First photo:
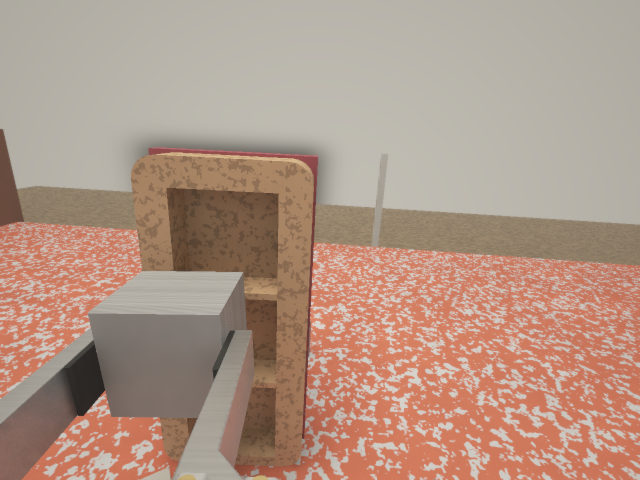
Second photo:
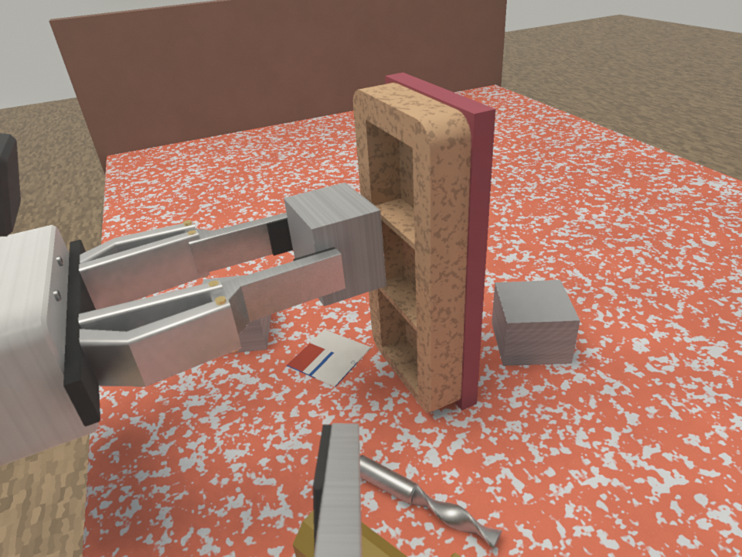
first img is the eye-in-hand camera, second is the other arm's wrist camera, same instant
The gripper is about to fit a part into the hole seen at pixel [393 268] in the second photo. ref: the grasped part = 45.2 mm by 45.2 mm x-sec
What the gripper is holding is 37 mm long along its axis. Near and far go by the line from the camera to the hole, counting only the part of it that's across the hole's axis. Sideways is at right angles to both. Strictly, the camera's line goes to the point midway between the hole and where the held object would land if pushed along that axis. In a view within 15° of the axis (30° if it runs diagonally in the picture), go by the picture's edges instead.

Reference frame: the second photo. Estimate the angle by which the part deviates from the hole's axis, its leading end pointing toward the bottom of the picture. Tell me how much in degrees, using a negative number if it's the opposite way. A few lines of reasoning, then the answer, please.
Leading end at [365, 233]
30 mm back along its center line: [315, 247]
If it were straight, that would be at [315, 247]
The difference has a component of 0.0 px toward the bottom of the picture
At about 1.87 px/mm, that's 0.0 / 1.87 = 0.0 mm
Its tail end leans asin(0.0 / 30) = 0° that way
Final answer: 0

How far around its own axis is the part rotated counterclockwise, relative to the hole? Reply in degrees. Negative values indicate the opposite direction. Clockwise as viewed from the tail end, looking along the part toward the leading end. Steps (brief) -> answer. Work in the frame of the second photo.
Across its leading end, its midline runs from [361, 195] to [369, 267]
Matched to the hole, that would run from [362, 195] to [368, 267]
So it's rolled about 2° counterclockwise
Final answer: 2

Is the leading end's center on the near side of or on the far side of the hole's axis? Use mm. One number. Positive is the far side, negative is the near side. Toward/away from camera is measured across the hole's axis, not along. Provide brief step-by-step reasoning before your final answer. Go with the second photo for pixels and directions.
The second photo: leading end at [365, 233], hole at [393, 268]
The first photo: leading end at [198, 315], hole at [228, 341]
Let g be the gap along the axis, d the offset away from the second photo's camera, and s the offset downward in the second photo
s ≈ -23.6 mm
In the second photo it looks 9.0 mm out along the axis: 0.93 g + 0.37 d + 0.02 s = 9.0
In the first photo it looks -17.7 mm across the axis (right is positive): -0.57 d + 0.82 s = -17.7
Solving: g = 11.3 mm, d = -2.9 mm
Final answer: -2.9

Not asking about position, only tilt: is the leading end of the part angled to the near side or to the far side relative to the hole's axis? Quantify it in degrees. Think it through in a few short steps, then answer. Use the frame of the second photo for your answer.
Leading end at [365, 233]
30 mm back along its center line: [315, 247]
If it were straight, that would be at [315, 247]
The difference has a component of 0.0 px to the near side
At about 0.46 px/mm, that's 0.0 / 0.46 = 0.0 mm
Its tail end leans asin(0.0 / 30) = 0° that way
Final answer: 0°
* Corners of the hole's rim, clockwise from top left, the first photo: [175, 295], [277, 300], [276, 383], [183, 379]
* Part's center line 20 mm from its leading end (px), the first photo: [180, 341]
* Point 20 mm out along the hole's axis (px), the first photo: [216, 367]
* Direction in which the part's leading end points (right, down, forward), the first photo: [0.01, -0.30, 0.95]
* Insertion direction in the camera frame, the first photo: [0.01, -0.30, 0.95]
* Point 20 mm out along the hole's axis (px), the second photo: [362, 278]
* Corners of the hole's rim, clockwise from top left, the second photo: [372, 211], [414, 249], [416, 327], [377, 283]
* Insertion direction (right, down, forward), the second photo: [0.90, -0.29, 0.33]
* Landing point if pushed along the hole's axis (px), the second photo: [383, 227]
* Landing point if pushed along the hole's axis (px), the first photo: [206, 304]
